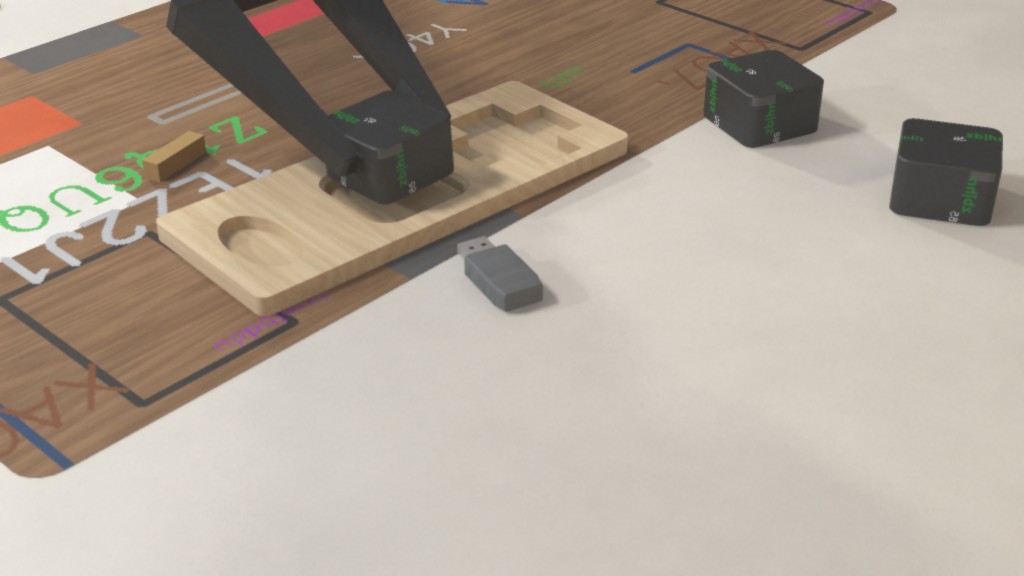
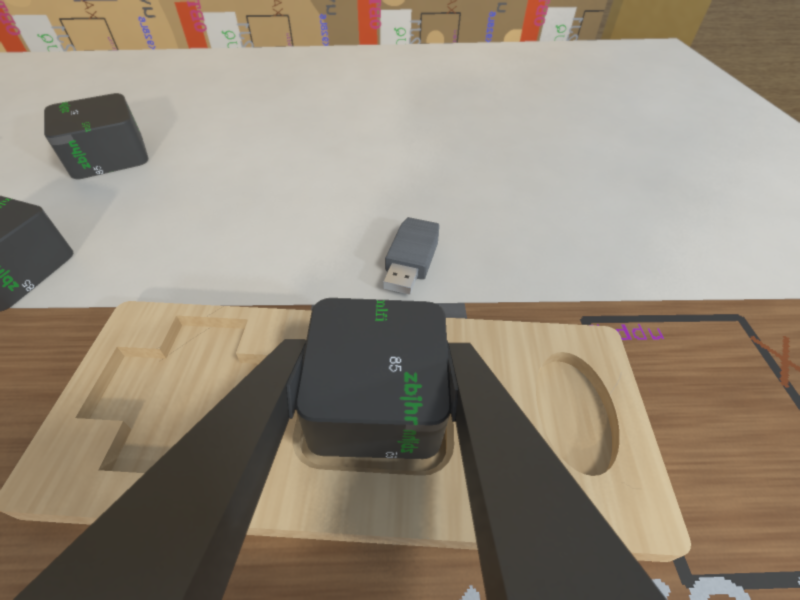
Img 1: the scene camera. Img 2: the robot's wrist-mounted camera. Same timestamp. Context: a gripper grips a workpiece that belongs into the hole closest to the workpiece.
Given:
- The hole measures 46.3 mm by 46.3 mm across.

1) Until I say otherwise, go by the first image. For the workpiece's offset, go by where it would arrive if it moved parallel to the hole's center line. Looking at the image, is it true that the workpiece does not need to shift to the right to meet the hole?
No

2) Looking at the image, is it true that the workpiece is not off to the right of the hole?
Yes

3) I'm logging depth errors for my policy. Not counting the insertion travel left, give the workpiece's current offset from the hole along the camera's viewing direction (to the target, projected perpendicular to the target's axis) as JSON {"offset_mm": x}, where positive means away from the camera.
{"offset_mm": 2}

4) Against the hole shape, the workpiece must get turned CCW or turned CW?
CW

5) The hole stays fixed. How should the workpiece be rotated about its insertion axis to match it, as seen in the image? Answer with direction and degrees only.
clockwise 2 degrees

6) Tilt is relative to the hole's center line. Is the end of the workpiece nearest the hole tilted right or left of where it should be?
right

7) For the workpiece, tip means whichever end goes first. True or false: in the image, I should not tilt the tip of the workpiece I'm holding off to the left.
False

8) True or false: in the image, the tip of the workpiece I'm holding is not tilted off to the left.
True
